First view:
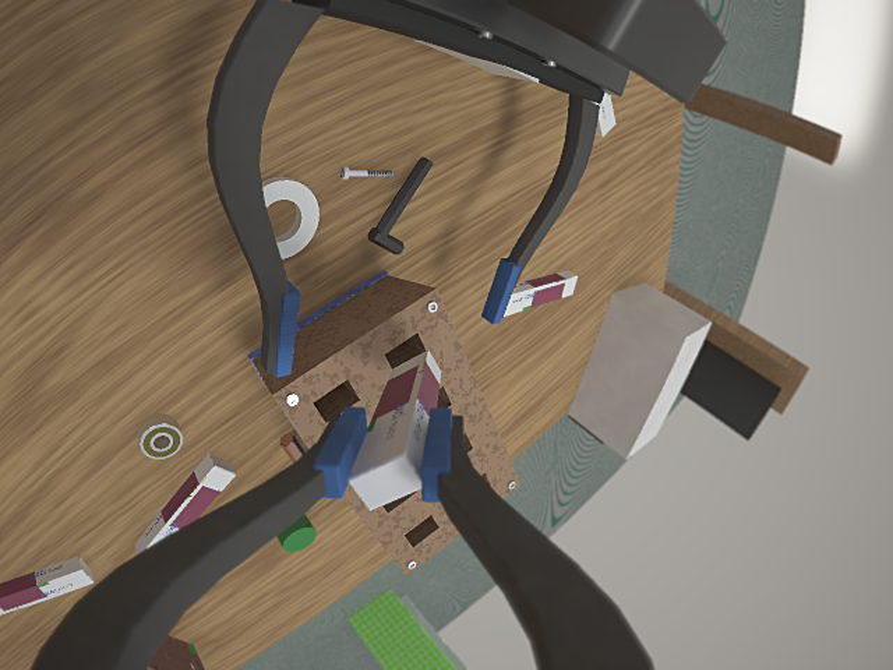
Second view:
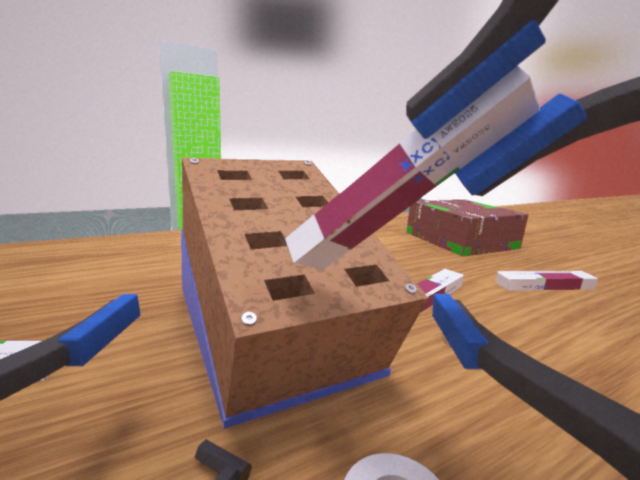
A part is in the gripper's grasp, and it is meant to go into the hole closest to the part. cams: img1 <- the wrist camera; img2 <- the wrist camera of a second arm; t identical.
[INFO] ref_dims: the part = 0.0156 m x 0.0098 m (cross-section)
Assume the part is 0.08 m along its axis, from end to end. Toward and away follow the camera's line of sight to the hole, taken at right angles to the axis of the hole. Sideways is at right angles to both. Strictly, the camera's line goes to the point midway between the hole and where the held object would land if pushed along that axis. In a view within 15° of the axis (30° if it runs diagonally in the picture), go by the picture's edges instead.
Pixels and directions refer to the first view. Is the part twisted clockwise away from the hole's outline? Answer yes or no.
No
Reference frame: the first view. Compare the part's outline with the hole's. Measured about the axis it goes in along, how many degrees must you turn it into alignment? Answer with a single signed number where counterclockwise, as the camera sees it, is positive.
-4 degrees
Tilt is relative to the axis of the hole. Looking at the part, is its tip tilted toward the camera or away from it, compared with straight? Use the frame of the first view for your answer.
away
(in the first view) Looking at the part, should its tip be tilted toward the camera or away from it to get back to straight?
toward
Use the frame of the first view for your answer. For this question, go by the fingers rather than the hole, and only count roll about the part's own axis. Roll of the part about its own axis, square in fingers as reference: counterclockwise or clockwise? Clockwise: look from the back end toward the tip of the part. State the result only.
counterclockwise
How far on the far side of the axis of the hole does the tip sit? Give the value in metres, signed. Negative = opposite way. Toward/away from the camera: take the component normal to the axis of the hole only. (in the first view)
-0.001
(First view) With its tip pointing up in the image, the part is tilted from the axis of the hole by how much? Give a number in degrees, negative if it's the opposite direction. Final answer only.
18
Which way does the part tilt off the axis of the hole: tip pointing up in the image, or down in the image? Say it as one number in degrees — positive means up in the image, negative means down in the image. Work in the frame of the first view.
18
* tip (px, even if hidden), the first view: (417, 369)
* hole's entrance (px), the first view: (406, 354)
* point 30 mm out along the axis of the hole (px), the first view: (444, 375)
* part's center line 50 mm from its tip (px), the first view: (401, 426)
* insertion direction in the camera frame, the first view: [-0.52, -0.22, 0.83]
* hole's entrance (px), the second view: (289, 286)
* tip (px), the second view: (303, 255)
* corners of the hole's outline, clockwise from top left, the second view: (263, 279), (304, 274), (315, 293), (272, 301)
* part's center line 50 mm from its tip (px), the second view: (423, 161)
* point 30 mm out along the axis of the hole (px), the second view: (305, 219)
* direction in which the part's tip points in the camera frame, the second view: [-0.71, 0.56, 0.42]
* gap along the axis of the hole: 0.014 m
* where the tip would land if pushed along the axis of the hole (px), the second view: (296, 284)
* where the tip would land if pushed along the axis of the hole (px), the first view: (401, 360)
